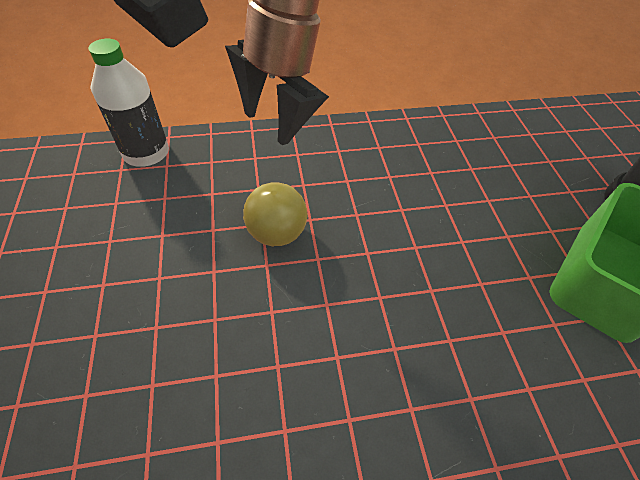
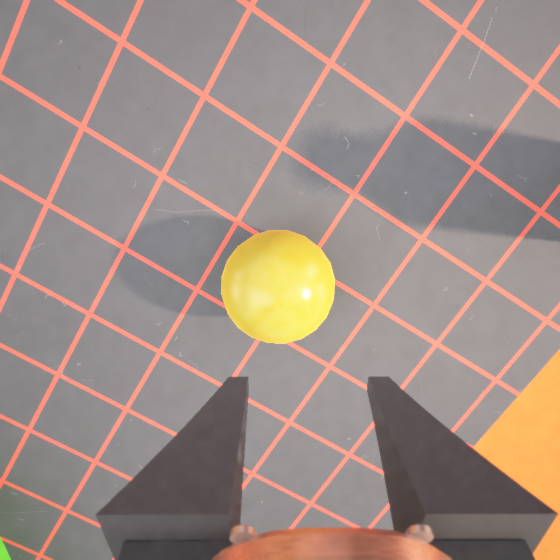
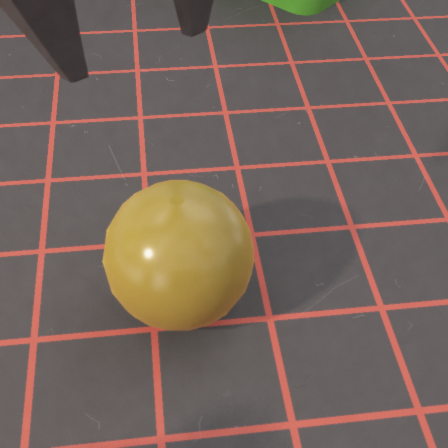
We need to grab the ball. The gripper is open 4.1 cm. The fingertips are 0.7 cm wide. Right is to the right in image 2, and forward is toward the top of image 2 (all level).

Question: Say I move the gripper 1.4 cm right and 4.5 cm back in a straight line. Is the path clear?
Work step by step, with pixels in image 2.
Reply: Path of the gripper's tip: [308, 382] to [344, 489]
Height above the table: 13.8 cm to 13.8 cm
Nothing is in the way.
Answer: Yes.
